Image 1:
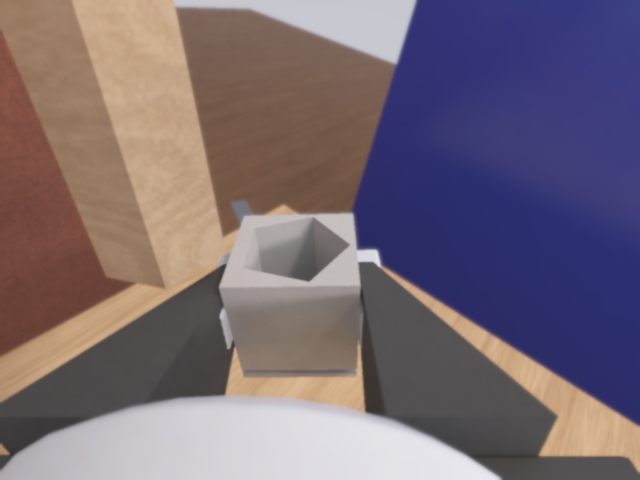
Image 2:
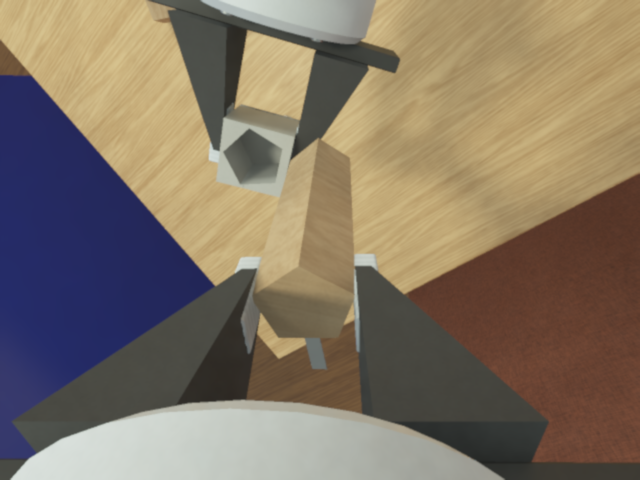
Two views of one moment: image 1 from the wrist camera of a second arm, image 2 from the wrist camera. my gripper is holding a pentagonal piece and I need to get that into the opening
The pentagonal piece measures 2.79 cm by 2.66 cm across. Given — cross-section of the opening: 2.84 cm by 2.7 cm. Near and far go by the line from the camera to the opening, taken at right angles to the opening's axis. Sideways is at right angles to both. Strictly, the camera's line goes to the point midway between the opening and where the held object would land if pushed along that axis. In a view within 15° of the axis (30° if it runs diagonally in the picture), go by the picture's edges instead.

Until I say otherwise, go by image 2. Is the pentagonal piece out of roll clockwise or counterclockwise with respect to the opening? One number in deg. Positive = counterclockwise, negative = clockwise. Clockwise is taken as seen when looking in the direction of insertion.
1
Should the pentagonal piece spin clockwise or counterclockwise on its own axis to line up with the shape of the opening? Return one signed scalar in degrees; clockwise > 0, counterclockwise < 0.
1
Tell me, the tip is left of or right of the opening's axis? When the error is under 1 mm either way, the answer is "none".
Right
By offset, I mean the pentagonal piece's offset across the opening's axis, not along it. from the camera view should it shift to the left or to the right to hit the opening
to the left
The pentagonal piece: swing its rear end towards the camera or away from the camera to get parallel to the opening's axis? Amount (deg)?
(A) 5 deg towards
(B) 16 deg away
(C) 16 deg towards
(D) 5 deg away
A
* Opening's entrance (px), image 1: x=294, y=245
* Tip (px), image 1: x=169, y=255
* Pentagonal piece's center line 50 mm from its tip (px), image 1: x=100, y=29
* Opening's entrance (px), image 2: x=254, y=160
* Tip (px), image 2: x=320, y=168
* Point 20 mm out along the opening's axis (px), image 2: x=245, y=174
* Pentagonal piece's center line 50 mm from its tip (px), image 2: x=314, y=225
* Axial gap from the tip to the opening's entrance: 1 mm
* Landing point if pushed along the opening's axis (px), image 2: x=320, y=167
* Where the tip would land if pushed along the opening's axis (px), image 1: x=170, y=259
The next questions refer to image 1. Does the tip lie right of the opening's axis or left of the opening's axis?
Left
